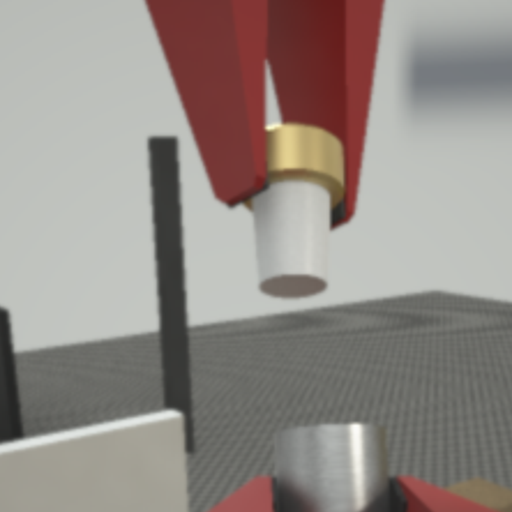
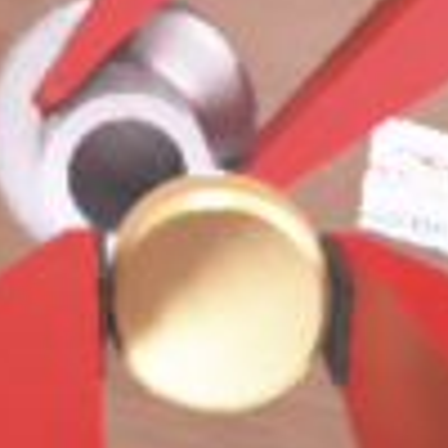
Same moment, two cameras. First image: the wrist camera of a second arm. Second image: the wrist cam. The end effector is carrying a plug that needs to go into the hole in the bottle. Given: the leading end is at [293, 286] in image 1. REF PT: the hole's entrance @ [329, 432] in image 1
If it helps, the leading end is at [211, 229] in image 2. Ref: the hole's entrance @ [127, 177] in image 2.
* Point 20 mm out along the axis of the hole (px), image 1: [324, 329]
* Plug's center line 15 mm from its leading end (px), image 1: [291, 212]
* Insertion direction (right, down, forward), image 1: [0.04, 0.99, -0.16]
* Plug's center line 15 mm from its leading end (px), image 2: [214, 266]
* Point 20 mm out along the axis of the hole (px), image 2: [131, 212]
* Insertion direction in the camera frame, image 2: [0.02, -0.14, 0.99]
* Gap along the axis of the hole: 26.8 mm
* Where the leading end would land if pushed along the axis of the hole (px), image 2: [194, 180]
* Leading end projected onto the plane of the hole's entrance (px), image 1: [299, 429]
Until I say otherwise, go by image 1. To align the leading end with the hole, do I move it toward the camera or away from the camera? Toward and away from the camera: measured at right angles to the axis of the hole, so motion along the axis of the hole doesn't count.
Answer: Away
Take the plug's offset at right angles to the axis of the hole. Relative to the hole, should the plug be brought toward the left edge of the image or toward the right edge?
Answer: It should be brought toward the right edge.
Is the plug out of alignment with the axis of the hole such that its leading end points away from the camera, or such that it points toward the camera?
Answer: Toward
